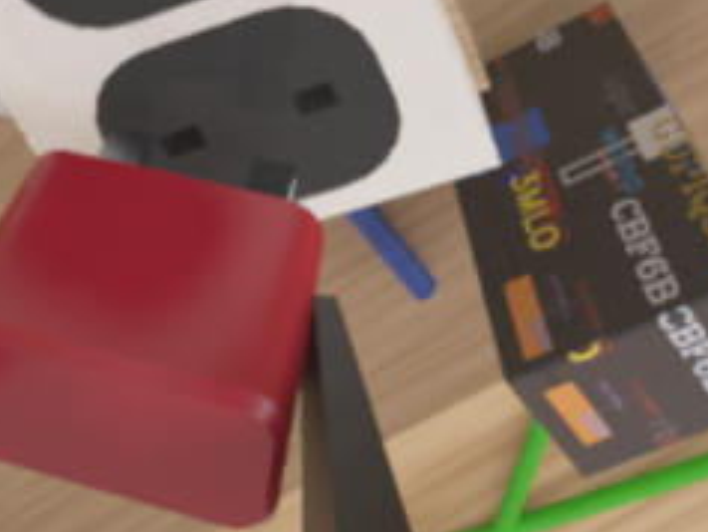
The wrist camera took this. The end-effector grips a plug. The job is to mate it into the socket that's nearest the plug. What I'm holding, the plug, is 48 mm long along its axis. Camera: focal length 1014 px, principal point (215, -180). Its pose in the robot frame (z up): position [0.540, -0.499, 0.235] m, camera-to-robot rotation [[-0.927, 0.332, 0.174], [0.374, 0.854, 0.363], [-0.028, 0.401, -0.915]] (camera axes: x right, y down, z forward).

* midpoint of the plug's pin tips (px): (203, 153)
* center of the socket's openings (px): (247, 121)
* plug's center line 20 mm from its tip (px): (167, 246)
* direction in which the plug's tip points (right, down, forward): [0.23, -0.31, 0.92]
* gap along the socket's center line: 5.7 mm
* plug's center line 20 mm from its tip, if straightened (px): (197, 259)
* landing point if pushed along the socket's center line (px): (204, 127)

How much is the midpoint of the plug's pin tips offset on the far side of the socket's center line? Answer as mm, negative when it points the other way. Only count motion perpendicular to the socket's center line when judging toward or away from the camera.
1.5

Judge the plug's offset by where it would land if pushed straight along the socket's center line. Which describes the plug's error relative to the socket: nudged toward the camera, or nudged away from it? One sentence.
It's nudged away from the camera.

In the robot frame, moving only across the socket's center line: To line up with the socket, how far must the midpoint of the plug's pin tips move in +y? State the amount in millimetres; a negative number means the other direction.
1.2

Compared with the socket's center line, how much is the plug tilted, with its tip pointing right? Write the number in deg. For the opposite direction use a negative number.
12

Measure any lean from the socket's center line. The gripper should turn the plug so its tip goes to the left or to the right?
So the tip goes to the left.

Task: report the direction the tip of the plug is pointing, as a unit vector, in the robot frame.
[-0.15, 0.16, -0.98]

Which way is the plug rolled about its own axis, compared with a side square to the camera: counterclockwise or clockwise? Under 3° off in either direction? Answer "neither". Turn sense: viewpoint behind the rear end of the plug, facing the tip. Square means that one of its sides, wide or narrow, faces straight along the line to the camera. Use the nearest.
counterclockwise

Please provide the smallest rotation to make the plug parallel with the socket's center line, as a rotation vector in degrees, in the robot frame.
[-9, -9, 0]

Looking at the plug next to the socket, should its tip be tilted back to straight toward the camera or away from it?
Its tip should be tilted back toward the camera.

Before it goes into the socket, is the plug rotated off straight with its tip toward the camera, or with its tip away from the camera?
It's rotated with its tip away from the camera.

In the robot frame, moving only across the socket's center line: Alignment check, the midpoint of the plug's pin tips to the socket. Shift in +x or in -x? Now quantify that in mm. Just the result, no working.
6.7 mm -x

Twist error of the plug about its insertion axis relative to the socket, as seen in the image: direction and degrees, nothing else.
clockwise 28°

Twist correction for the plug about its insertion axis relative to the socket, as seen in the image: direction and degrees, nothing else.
counterclockwise 28°

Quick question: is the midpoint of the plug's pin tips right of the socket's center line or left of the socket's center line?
left

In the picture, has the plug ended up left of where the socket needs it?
Yes
